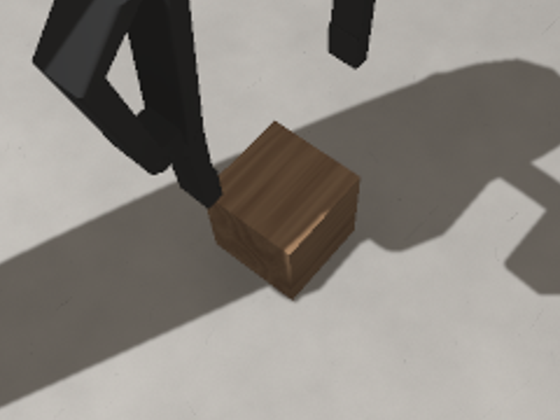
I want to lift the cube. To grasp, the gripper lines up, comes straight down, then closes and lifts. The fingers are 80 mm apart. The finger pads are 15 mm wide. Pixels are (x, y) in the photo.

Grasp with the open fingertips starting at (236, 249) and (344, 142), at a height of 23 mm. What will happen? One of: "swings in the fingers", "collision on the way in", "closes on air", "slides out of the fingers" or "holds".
holds
